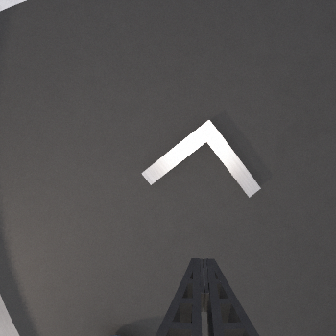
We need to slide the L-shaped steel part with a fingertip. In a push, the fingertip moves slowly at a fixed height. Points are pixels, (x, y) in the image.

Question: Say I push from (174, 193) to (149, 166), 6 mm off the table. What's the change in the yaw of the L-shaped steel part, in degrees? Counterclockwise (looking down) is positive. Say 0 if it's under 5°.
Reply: -18
